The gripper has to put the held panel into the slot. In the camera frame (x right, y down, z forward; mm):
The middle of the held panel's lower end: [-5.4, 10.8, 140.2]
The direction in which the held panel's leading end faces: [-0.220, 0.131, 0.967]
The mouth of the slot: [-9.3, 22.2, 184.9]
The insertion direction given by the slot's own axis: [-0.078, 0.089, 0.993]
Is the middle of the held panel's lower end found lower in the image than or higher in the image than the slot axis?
Higher

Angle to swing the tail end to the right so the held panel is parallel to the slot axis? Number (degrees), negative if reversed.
-8

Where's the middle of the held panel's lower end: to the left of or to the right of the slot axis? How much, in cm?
Right, 0.04 cm

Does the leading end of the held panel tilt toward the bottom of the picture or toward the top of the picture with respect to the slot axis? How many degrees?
Down, 3°
